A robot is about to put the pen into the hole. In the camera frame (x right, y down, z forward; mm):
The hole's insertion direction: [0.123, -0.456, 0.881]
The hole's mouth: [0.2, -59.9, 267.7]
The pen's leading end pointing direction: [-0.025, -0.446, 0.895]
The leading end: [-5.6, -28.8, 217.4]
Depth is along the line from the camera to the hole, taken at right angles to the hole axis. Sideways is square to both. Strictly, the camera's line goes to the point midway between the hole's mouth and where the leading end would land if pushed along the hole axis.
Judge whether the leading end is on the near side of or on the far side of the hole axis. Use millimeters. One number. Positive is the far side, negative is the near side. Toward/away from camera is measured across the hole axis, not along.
3

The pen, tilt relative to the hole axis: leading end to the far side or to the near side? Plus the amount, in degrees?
4 degrees to the far side

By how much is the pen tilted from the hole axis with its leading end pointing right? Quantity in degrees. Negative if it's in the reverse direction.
-7

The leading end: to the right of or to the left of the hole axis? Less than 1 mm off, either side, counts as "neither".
right
